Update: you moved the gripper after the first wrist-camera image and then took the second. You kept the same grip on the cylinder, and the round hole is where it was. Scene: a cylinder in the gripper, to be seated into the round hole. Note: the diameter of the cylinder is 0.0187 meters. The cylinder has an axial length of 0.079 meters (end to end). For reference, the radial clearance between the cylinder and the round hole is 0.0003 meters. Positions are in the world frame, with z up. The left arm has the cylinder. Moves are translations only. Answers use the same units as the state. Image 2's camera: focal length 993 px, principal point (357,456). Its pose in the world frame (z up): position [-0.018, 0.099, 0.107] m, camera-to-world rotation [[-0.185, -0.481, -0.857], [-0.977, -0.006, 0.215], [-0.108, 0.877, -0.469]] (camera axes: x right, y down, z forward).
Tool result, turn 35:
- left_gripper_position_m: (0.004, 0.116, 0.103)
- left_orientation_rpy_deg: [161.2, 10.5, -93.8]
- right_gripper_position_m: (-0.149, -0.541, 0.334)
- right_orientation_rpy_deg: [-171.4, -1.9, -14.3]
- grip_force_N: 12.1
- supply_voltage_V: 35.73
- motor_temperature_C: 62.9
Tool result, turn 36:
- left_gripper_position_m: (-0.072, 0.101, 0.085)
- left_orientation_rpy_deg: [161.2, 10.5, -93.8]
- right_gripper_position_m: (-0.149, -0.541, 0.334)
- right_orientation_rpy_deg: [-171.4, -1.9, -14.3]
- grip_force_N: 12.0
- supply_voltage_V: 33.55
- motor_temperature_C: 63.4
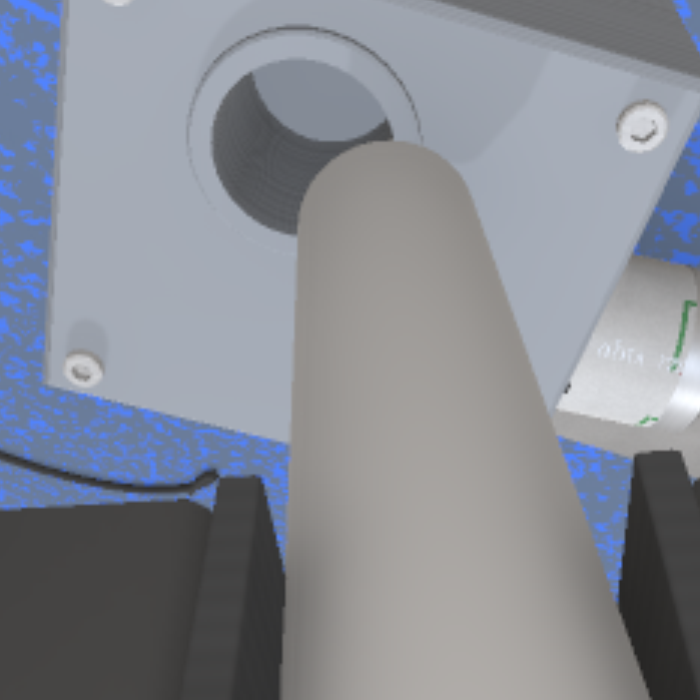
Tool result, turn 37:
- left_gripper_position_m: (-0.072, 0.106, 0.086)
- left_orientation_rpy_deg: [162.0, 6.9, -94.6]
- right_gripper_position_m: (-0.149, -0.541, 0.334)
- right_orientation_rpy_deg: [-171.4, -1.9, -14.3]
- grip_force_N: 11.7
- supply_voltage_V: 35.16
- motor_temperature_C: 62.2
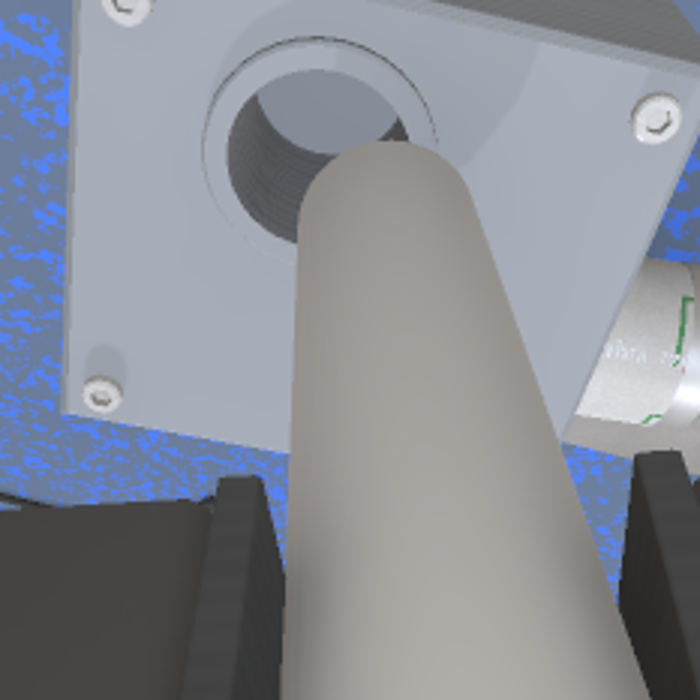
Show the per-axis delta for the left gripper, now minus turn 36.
(0.000, 0.005, 0.001)
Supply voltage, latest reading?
35.16 V
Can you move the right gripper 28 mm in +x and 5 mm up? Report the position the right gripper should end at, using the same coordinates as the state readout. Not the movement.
(-0.121, -0.541, 0.339)
